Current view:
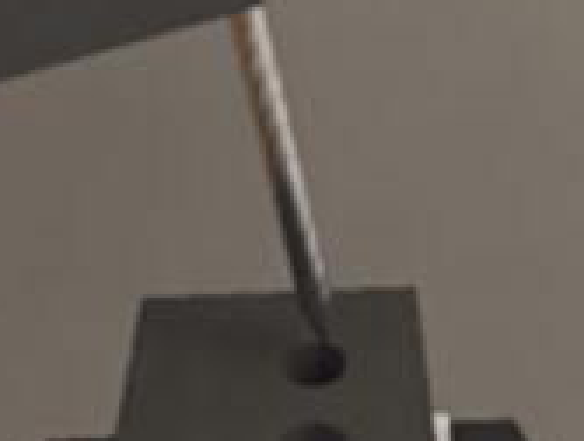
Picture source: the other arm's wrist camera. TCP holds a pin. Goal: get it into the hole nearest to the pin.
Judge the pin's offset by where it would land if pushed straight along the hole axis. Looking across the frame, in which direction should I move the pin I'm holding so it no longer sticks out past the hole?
To the left.
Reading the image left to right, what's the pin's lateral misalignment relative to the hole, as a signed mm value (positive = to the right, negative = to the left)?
+1 mm
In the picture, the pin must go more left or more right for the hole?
More left
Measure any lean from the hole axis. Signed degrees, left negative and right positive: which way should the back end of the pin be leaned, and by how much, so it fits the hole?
+9°
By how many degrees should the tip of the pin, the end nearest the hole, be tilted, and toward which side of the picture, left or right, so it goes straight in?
9° to the left
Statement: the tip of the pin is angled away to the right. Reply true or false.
true
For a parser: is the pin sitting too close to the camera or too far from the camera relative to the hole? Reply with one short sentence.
It is too far from the camera.
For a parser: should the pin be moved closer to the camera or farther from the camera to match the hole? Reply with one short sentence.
It should be moved closer to the camera.
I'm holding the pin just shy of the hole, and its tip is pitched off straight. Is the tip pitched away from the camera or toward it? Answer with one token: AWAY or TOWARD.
AWAY
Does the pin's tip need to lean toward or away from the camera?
It needs to lean toward the camera.
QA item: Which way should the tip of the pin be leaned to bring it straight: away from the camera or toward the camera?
The tip should be leaned 3° toward the camera.
